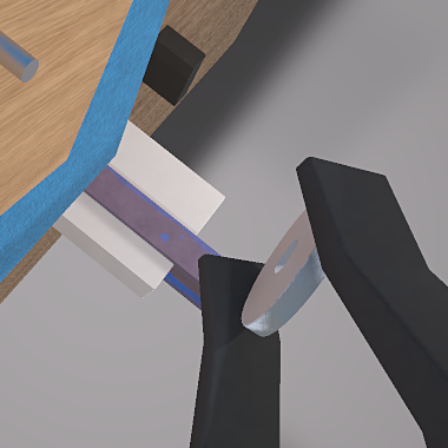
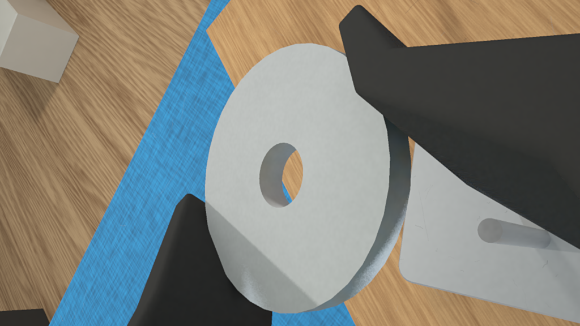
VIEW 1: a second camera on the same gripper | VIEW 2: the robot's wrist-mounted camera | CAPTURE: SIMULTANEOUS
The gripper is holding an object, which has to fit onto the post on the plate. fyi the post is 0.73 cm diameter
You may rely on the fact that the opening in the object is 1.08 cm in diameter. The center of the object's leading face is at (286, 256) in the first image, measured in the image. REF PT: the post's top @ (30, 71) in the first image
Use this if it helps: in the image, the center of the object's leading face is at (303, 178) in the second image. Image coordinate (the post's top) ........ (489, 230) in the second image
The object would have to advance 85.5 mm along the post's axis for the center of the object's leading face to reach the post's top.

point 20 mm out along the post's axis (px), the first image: (87, 116)
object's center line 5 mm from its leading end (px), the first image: (302, 266)
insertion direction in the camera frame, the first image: [-0.78, -0.63, 0.04]
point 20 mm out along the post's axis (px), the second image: (464, 226)
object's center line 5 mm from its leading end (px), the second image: (281, 175)
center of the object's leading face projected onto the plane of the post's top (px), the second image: (478, 216)
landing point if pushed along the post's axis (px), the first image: (42, 63)
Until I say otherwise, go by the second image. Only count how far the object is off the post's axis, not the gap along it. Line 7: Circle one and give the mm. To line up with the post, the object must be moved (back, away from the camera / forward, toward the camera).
Forward, toward the camera, 4 mm
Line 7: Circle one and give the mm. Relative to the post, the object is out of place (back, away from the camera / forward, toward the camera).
Back, away from the camera, 4 mm
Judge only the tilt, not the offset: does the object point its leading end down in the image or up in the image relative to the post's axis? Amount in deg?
3 degrees up
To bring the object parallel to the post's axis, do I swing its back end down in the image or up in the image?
up
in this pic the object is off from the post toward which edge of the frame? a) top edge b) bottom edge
a
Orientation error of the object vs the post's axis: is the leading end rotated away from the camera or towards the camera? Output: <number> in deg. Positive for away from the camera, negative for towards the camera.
-7
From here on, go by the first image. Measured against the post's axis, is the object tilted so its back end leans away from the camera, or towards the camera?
towards
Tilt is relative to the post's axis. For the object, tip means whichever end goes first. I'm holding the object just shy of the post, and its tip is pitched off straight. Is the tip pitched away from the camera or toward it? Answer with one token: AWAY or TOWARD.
AWAY
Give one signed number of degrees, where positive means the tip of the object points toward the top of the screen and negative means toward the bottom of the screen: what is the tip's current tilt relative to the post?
-7
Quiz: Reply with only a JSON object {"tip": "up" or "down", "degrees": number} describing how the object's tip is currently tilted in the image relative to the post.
{"tip": "down", "degrees": 7}
